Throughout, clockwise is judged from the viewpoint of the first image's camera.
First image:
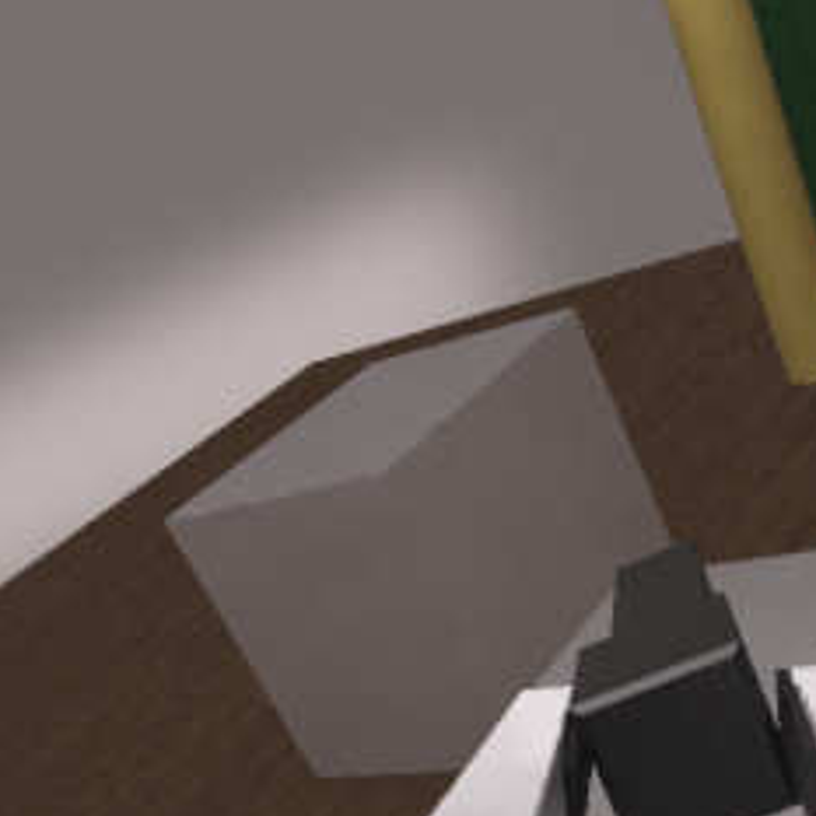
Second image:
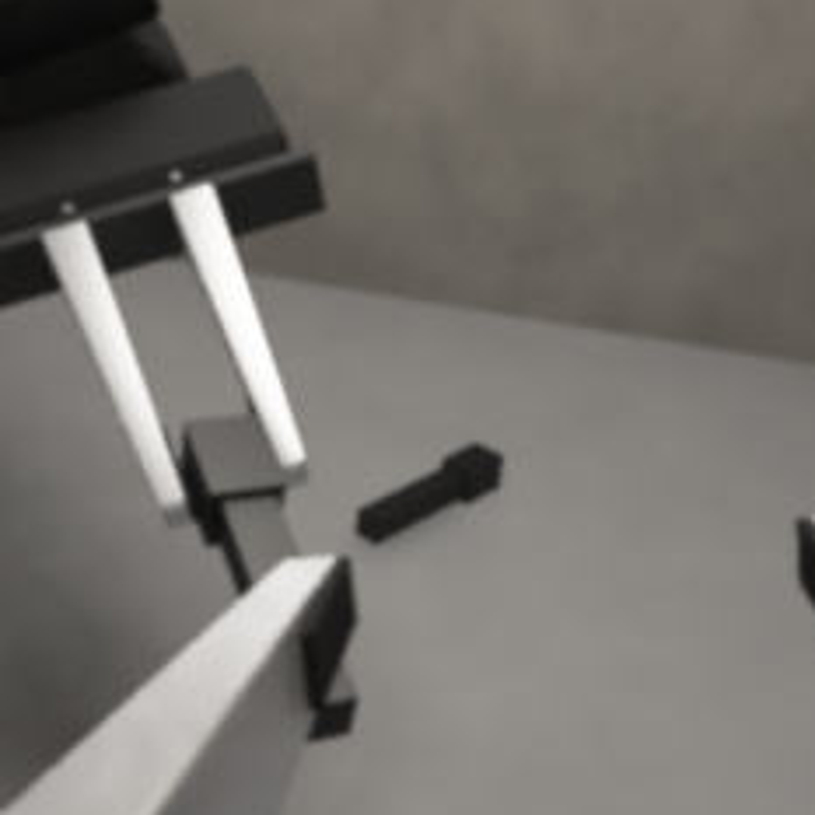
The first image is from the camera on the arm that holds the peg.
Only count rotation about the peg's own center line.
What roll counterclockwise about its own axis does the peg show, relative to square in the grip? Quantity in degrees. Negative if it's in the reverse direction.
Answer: 17
